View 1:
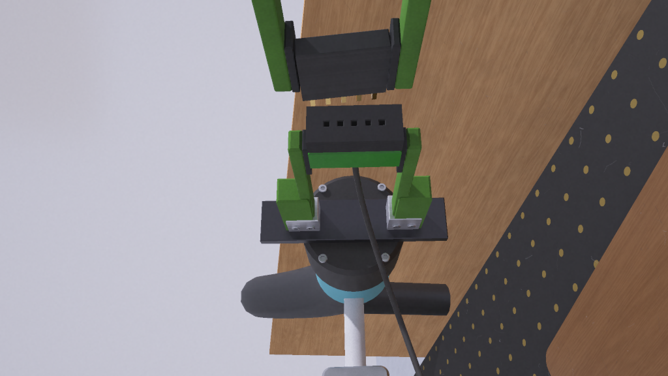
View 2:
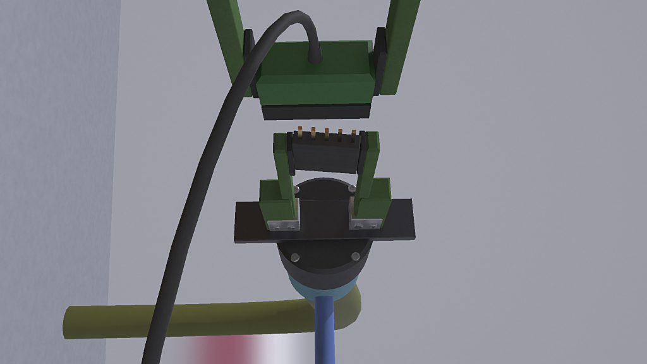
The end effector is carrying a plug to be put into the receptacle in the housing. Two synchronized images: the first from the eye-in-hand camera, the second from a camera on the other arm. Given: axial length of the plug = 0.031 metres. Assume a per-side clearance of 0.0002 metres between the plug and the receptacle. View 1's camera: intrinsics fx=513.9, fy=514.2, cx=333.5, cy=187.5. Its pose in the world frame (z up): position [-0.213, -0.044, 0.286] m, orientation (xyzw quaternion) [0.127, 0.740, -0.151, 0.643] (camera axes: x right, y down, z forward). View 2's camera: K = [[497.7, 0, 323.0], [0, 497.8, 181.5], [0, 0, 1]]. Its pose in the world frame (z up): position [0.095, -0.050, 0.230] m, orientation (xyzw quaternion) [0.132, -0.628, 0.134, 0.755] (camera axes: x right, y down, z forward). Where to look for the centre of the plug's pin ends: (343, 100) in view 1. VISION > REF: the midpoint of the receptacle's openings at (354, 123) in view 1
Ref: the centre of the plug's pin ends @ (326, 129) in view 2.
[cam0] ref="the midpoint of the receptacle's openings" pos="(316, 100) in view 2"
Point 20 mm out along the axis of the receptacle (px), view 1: (354, 92)
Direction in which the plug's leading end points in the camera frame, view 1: [0.03, 0.35, 0.94]
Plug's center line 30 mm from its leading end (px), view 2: (325, 164)
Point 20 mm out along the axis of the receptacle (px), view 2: (316, 127)
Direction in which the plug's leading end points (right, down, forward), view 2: [0.01, -0.40, -0.92]
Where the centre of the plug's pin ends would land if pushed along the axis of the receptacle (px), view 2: (327, 104)
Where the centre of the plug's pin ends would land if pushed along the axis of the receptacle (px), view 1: (344, 128)
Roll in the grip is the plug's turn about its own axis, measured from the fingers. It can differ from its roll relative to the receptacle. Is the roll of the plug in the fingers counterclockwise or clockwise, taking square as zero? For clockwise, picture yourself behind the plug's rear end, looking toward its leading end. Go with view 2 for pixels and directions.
Counterclockwise
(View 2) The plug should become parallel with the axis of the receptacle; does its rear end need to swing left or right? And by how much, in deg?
Right, 0.4 deg
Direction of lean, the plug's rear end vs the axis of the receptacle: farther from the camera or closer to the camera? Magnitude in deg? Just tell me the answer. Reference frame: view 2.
Closer, 2.2 deg
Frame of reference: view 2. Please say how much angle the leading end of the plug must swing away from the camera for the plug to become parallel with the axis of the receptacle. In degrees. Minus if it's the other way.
-2.2
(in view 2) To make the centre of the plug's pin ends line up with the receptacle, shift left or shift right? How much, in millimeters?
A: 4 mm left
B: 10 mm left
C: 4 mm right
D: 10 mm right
A
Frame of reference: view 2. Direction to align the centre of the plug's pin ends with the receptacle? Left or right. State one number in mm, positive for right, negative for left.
-4
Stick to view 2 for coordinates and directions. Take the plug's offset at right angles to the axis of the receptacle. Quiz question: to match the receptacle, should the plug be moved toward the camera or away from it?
Away from it
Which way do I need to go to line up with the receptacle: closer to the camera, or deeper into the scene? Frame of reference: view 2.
Deeper into the scene.
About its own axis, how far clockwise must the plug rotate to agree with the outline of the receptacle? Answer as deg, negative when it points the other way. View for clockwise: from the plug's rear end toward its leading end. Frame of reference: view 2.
5.6
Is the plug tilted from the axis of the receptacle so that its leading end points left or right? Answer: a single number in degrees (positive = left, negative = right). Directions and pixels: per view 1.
0.4
